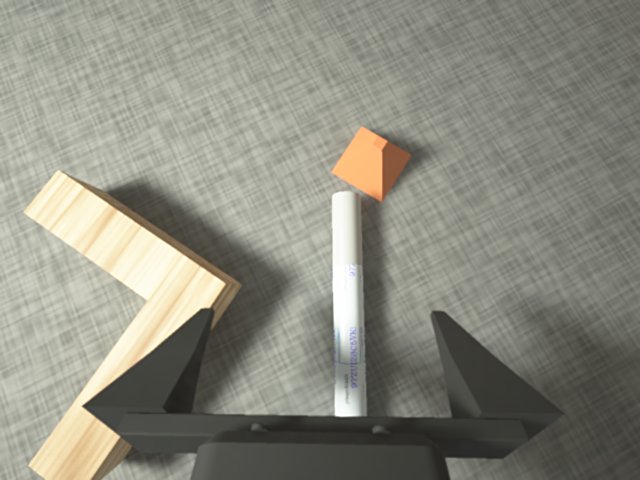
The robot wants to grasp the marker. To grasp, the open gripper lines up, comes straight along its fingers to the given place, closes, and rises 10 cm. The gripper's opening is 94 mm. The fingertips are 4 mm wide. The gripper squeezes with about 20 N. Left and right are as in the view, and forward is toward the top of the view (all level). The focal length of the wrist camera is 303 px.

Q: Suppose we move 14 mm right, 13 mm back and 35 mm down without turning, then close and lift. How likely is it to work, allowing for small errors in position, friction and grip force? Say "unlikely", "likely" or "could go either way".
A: likely

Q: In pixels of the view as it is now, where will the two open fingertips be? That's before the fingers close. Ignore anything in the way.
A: (262, 329) and (436, 332)

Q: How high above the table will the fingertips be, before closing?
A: 6 mm

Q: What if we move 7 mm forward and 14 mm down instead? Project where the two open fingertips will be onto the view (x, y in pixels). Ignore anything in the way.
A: (224, 293) and (420, 296)
